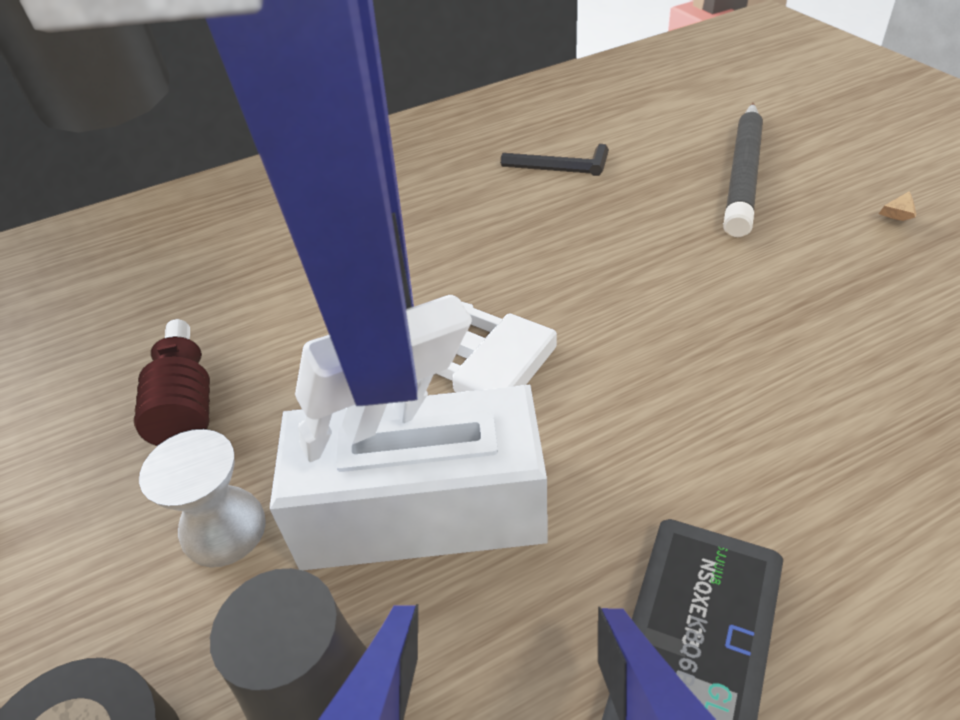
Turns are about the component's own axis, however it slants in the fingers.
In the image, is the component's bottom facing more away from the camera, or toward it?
away

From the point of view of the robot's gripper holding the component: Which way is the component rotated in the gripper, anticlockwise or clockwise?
anticlockwise

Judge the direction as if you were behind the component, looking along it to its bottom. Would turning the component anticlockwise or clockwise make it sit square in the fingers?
clockwise
